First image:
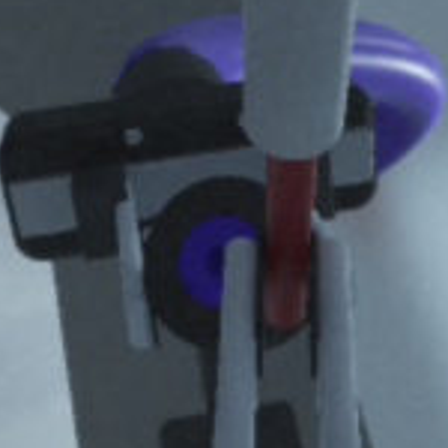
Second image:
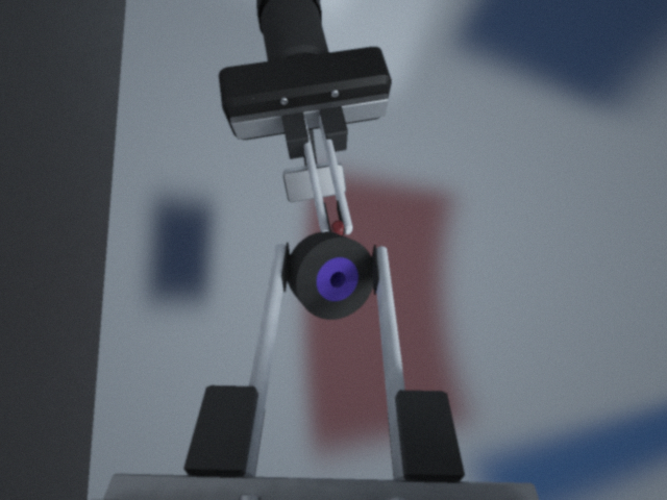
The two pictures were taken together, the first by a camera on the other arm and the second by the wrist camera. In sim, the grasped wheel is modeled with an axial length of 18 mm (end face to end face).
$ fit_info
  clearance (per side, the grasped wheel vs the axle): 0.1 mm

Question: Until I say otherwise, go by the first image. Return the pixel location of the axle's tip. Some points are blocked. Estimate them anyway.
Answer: (284, 314)

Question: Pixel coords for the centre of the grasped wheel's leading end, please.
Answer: (221, 260)

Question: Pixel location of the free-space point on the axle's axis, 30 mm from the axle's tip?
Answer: (280, 389)

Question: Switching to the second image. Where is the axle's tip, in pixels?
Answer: (337, 225)

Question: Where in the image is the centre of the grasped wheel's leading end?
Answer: (323, 268)

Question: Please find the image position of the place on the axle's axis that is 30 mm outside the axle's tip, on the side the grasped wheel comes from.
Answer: (339, 210)

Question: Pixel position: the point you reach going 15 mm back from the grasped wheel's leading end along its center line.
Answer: (334, 277)

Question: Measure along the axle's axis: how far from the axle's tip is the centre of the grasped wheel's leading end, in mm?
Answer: 20.6 mm

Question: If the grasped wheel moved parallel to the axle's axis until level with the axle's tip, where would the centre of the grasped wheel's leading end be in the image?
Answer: (323, 273)

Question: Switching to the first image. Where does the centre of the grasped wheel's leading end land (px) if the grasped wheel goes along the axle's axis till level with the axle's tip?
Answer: (217, 200)

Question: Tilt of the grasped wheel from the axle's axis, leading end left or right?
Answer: Left

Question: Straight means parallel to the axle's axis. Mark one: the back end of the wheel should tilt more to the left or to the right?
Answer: left

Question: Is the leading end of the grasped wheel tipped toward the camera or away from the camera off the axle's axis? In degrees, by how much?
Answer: Toward, 25°

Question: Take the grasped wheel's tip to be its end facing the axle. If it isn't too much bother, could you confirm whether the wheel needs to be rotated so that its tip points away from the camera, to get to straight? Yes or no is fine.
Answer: Yes

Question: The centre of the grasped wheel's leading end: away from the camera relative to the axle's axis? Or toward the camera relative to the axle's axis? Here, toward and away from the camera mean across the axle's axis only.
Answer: Away

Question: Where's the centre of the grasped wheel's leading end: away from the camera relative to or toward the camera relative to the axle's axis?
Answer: Away

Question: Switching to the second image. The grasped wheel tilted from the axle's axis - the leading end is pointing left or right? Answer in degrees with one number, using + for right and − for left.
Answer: -22

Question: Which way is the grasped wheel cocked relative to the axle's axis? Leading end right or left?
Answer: Left
